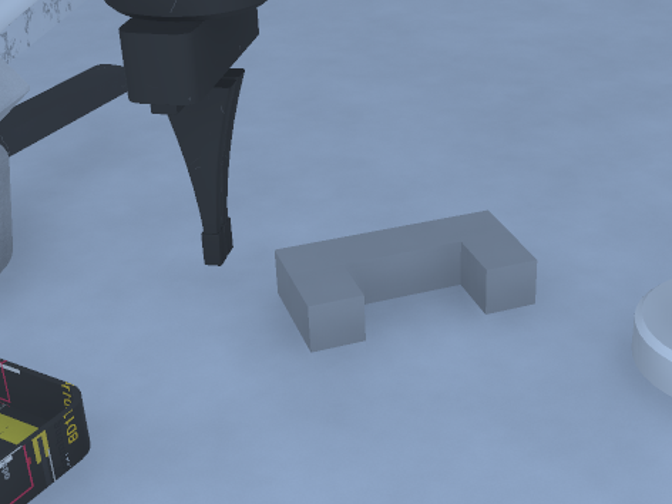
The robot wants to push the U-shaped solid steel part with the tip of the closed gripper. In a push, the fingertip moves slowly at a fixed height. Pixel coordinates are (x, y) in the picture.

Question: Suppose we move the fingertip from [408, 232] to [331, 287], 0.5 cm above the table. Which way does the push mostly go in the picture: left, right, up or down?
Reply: left

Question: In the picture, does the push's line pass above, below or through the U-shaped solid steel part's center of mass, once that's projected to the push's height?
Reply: Above it

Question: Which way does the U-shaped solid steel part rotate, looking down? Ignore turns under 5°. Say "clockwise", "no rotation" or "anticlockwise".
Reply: anticlockwise
